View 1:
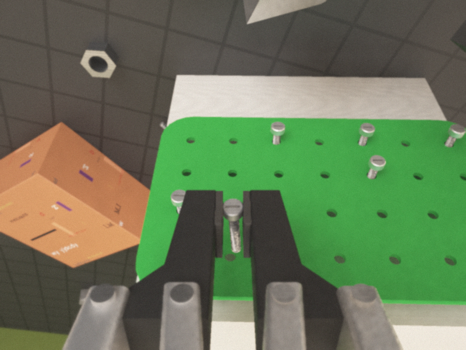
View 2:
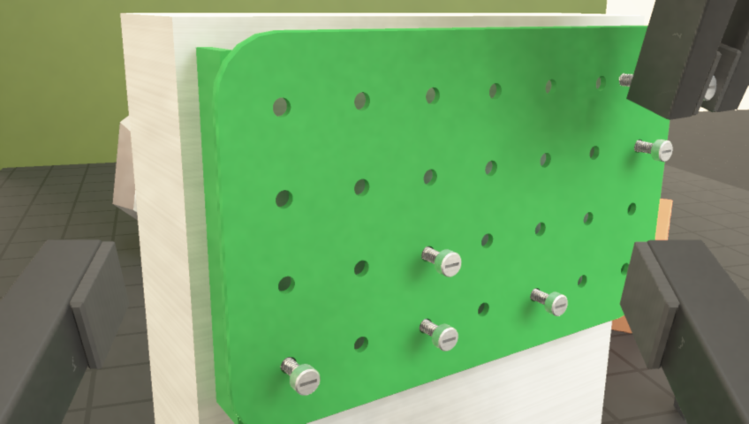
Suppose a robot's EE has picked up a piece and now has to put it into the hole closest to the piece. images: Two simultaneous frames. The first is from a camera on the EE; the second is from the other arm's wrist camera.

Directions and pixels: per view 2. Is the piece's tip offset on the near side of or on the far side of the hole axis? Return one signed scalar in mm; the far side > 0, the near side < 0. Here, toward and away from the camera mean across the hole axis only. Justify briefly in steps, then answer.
View 2: leading end at [622, 79], hole at [601, 83]
View 1: leading end at [236, 248], hole at [230, 256]
Let g be the gap along the axis, d the offset away from view 2's camera, and s the offset downward in view 2
s ≈ -1.4 mm
In view 2 it looks 4.8 mm out along the axis: 0.77 g + 0.63 d = 4.8
In view 1 it looks 1.9 mm across the axis (right is positive): -0.99 d + 0.16 s = 1.9
Solving: g = 8.0 mm, d = -2.1 mm
=> -2.1
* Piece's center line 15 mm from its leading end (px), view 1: [234, 222]
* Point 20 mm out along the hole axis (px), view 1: [229, 222]
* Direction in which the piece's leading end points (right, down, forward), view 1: [0.05, 0.64, 0.77]
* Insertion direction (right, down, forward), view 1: [0.00, 0.65, 0.76]
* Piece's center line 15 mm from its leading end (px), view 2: [678, 84]
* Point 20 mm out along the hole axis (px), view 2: [669, 91]
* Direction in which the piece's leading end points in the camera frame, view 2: [-0.59, -0.22, 0.78]
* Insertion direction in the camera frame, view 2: [-0.55, -0.24, 0.80]
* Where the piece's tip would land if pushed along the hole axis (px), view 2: [596, 77]
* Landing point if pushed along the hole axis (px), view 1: [236, 260]

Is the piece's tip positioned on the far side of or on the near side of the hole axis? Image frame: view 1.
Near side

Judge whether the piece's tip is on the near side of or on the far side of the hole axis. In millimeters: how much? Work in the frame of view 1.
1.7 mm to the near side

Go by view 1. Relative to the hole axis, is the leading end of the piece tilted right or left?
Right
